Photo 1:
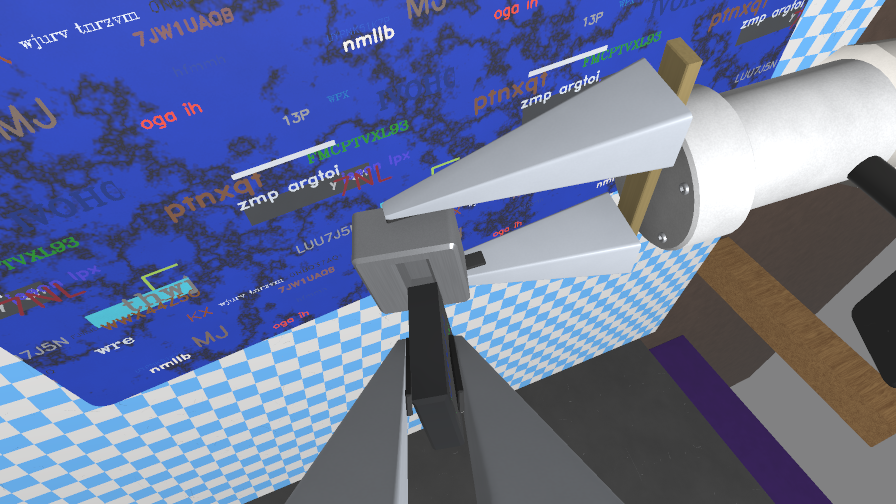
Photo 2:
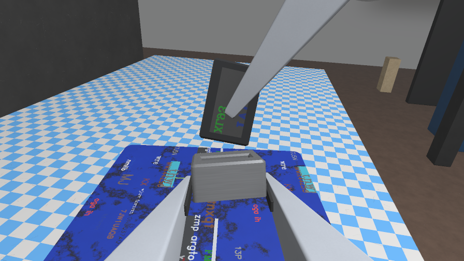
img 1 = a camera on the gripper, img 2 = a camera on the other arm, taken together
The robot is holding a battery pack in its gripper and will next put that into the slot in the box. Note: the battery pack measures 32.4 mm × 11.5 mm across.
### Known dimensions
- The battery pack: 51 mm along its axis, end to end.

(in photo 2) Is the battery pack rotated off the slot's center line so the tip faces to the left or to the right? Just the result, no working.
Left
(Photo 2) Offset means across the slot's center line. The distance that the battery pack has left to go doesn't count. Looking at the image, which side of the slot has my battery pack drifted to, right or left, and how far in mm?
Left, 1.4 mm
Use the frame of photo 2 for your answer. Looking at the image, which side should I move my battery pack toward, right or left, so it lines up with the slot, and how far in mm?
Right, 1.4 mm
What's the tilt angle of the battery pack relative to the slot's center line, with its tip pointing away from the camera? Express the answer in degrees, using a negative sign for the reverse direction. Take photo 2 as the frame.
1
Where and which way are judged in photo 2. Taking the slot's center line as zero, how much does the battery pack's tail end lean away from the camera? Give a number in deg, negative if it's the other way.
-1
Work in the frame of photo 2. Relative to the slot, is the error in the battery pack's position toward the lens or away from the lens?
Toward the lens
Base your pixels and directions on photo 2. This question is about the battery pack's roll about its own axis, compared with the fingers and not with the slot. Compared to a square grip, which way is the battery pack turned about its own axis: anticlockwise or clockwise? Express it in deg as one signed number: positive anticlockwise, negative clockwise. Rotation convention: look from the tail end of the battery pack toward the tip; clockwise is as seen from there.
10
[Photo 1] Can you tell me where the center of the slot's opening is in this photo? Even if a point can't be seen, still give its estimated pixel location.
x=418, y=284
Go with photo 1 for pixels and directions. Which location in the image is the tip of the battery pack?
x=430, y=309
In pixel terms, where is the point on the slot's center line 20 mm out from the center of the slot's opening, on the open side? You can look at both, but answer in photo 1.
x=421, y=328
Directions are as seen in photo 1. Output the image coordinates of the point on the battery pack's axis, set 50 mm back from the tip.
x=439, y=422
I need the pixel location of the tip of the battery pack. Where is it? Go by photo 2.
x=223, y=140
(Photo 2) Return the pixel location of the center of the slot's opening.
x=225, y=156
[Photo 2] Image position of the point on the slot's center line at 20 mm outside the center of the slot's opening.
x=224, y=127
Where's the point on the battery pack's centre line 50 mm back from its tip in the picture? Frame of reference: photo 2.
x=238, y=66
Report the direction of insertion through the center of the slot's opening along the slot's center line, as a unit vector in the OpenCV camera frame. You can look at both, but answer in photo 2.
[0.05, 0.99, 0.10]
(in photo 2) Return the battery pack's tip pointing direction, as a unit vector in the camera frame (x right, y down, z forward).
[-0.20, 0.97, 0.10]
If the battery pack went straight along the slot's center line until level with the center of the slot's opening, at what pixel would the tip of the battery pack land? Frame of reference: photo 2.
x=223, y=158
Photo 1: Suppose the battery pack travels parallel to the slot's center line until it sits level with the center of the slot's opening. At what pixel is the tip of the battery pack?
x=428, y=284
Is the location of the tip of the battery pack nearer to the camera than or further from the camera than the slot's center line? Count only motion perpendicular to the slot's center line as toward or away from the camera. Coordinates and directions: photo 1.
Further
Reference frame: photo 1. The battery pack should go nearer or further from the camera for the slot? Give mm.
Nearer, 1.0 mm.
